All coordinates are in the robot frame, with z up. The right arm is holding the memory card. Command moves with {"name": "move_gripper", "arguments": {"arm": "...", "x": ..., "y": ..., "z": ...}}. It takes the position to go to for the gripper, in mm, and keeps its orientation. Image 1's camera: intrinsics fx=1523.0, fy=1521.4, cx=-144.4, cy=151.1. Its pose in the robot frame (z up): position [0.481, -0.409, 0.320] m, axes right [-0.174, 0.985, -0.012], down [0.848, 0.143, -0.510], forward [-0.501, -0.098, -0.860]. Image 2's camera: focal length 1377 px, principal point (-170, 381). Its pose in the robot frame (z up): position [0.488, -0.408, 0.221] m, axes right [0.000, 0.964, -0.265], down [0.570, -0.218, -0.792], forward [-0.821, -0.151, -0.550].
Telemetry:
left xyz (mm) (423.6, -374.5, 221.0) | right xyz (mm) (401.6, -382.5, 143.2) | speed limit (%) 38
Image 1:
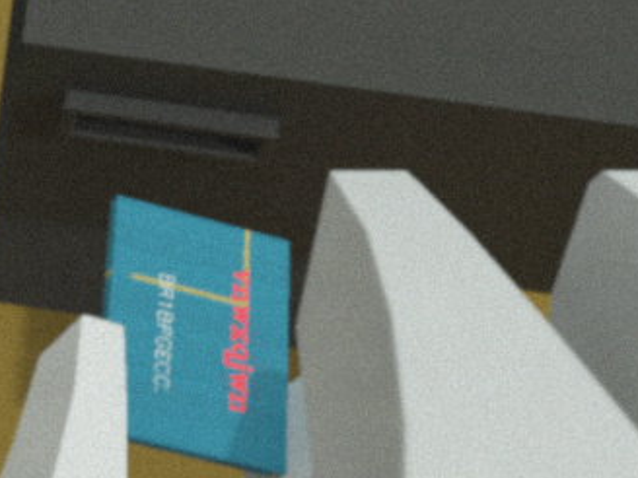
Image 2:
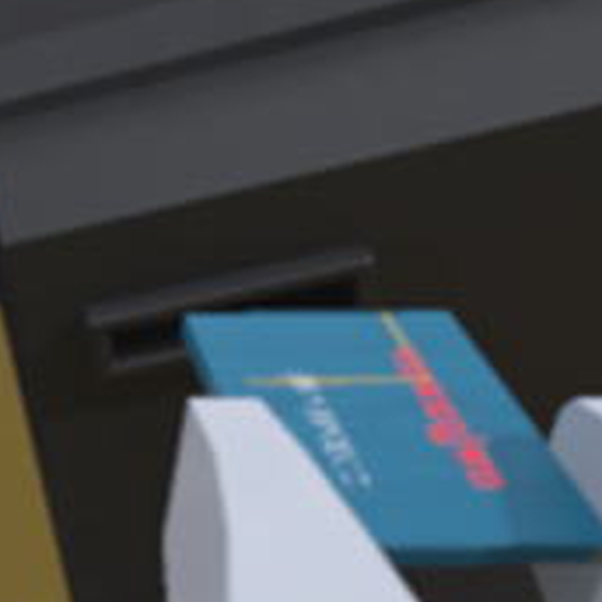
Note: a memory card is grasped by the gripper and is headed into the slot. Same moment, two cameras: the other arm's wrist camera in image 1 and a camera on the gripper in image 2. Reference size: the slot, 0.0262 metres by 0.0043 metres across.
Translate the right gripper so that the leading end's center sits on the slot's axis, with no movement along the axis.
{"name": "move_gripper", "arguments": {"arm": "right", "x": 401.6, "y": -386.5, "z": 131.2}}

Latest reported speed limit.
38%
